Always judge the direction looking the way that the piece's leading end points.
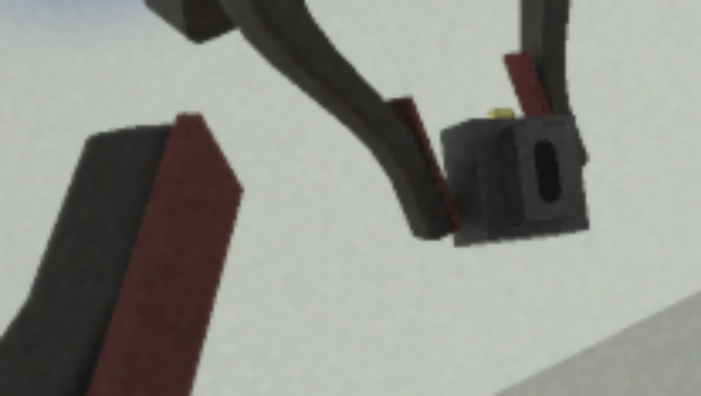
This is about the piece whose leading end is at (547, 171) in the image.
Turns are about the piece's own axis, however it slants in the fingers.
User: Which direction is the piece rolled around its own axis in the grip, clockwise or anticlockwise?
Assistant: Anticlockwise
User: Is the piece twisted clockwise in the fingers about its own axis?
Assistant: No
